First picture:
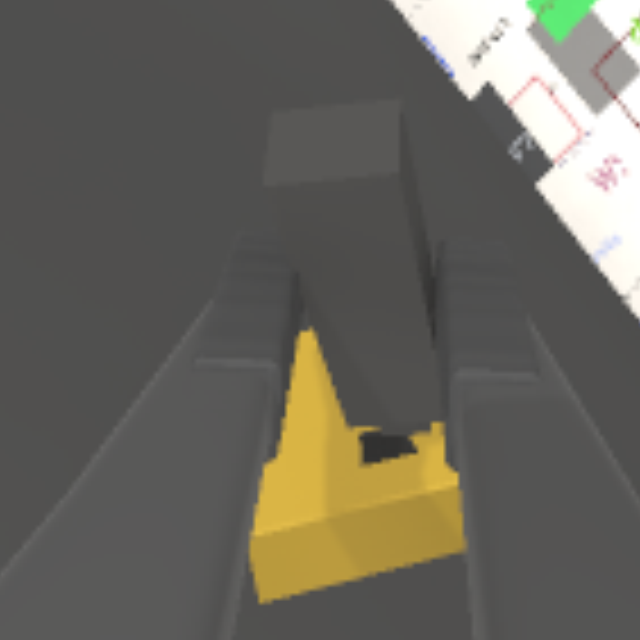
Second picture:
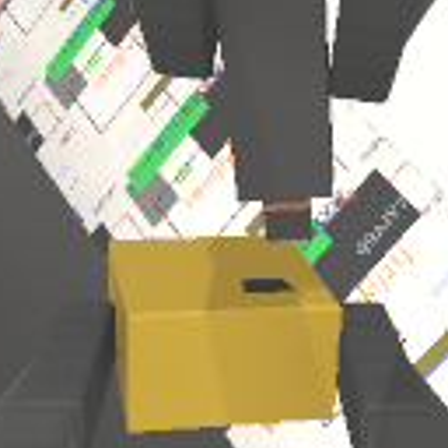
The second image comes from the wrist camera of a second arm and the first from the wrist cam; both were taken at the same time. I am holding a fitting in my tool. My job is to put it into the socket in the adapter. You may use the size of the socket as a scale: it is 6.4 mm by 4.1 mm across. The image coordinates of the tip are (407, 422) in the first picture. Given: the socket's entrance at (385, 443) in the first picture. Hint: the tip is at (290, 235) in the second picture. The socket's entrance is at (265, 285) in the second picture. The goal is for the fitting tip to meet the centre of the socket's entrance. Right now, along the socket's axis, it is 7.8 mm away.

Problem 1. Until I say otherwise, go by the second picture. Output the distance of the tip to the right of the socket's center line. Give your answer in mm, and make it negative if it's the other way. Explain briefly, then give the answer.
Tip at (290, 235), socket at (265, 285)
Gap along the axis ≈ 7.8 mm
Pushed straight in, it lands at (287, 293)
Its miss has a component of 21.6 px right
Scale that way ≈ 7.74 px/mm
Offset = 21.6 / 7.74 = 2.8 mm
Final answer: +2.8
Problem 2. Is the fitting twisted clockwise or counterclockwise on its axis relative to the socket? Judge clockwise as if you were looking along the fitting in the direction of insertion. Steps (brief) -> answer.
Across its tip, its midline runs from (267, 237) to (313, 234)
Matched to the socket, that would run from (267, 239) to (312, 232)
So it's rolled about 17° clockwise
Final answer: clockwise
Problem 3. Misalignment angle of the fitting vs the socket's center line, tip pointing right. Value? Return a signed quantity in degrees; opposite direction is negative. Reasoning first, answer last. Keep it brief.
Tip at (290, 235)
20 mm back along its center line: (277, 73)
If it were straight, that would be at (298, 73)
The difference has a component of 20.9 px left
At about 8.47 px/mm, that's 20.9 / 8.47 = 2.5 mm
Its back end leans asin(2.5 / 20) = 7° that way, so its tip points right
Final answer: +7
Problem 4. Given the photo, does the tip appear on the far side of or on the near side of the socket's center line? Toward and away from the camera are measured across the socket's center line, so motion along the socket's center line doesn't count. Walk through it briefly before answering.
The second picture: tip at (290, 235), socket at (265, 285)
The first picture: tip at (407, 422), socket at (385, 443)
Let g be the gap along the axis, d the offset away from the second picture's camera, and s the offset to the right in the second picture
s ≈ 2.8 mm
In the second picture it looks 6.3 mm out along the axis: 0.93 g + 0.37 d = 6.3
In the first picture it looks 2.2 mm out along the axis: 0.56 g + 0.83 d - 0.03 s = 2.2
Solving: g = 7.8 mm, d = -2.5 mm
Final answer: near side
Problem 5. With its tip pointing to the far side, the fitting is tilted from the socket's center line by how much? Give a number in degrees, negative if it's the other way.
-1
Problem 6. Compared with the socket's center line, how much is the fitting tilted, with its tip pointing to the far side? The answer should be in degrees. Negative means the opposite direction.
-1
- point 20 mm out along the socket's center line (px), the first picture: (377, 340)
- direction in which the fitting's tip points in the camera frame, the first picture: [0.18, 0.67, 0.72]
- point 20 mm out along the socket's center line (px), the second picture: (272, 132)
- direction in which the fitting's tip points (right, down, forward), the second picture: [0.09, 0.92, 0.38]
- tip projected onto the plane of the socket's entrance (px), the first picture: (409, 460)
